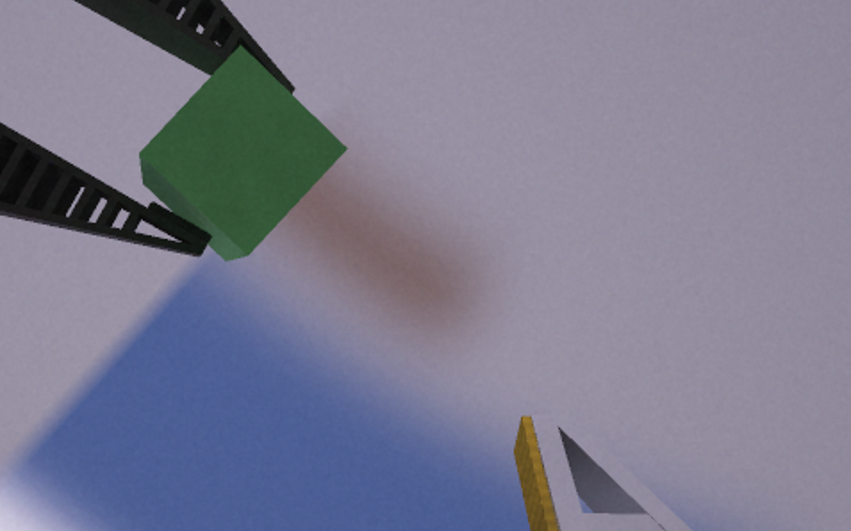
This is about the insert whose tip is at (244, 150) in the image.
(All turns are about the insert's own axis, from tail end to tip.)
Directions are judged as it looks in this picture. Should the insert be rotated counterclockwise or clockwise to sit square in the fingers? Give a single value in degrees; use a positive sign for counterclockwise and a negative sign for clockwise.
+14
